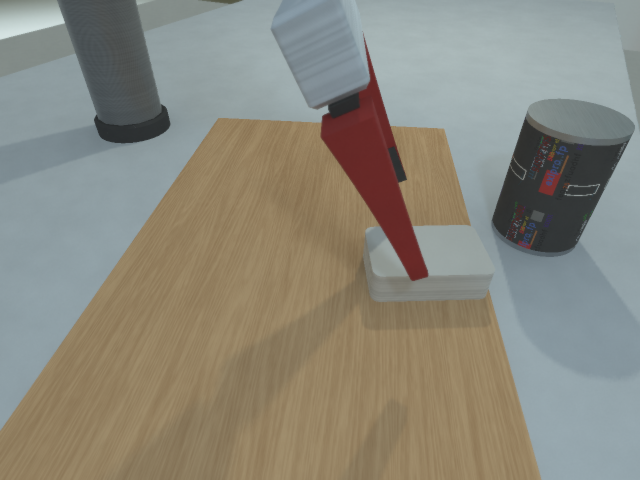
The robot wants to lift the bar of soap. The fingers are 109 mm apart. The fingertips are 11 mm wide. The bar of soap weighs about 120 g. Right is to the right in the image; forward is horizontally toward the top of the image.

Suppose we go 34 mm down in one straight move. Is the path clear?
Yes.
